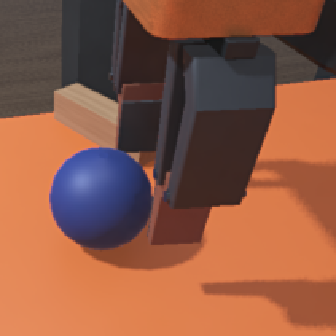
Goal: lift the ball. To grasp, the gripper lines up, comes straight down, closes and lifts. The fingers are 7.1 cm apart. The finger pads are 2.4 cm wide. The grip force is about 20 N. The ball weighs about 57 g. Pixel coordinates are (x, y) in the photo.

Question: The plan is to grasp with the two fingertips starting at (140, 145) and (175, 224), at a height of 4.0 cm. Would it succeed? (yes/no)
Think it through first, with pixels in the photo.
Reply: Way in: clear.
The fingers overlap it by 1.1 cm from their tips.
They meet a corner or a slope.
That's too steep for friction to hold.
Answer: no
